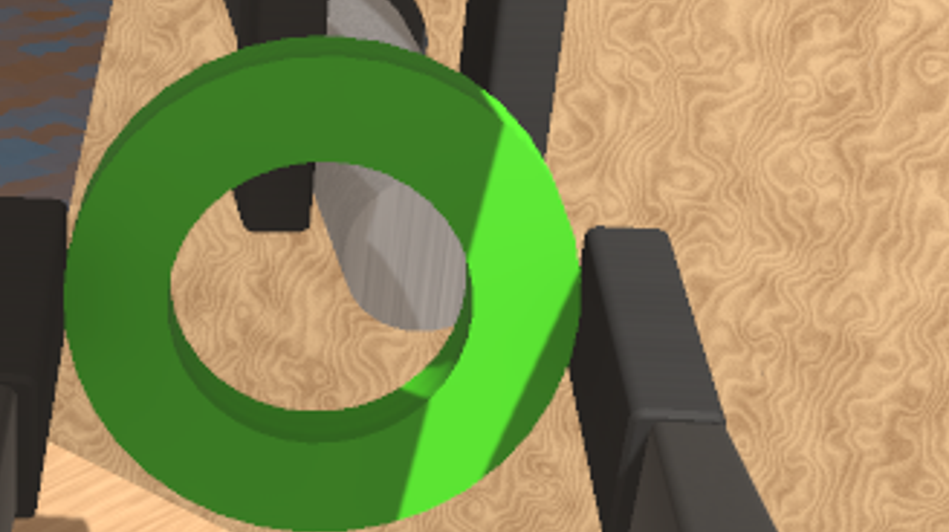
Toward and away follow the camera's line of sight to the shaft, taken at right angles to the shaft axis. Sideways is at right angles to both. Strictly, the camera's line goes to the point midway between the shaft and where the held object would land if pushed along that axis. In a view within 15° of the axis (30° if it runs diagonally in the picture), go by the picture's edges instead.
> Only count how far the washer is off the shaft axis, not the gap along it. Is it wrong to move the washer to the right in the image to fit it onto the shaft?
No
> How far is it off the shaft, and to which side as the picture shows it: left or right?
10.9 mm to the left
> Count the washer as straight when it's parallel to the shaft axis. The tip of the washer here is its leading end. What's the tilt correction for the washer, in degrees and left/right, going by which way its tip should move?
5° left
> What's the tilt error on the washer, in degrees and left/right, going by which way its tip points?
5° right
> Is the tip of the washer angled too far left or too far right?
Too far right
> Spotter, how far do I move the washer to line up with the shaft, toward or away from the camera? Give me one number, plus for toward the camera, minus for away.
-10.9 mm
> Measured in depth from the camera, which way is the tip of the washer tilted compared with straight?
Away from the camera
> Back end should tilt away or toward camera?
away
